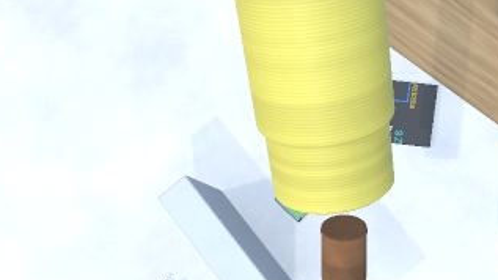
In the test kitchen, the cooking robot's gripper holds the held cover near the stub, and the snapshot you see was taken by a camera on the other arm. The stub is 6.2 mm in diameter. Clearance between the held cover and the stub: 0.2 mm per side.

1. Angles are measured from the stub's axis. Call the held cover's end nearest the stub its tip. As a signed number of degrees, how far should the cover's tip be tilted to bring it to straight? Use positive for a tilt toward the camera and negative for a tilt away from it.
-4°

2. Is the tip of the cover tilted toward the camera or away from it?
toward

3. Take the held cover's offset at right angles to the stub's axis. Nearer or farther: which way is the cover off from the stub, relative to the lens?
Nearer

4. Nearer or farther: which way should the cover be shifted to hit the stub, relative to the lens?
Farther

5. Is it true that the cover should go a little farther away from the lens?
Yes

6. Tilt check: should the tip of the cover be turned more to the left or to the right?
left

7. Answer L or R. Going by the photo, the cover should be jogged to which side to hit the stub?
R
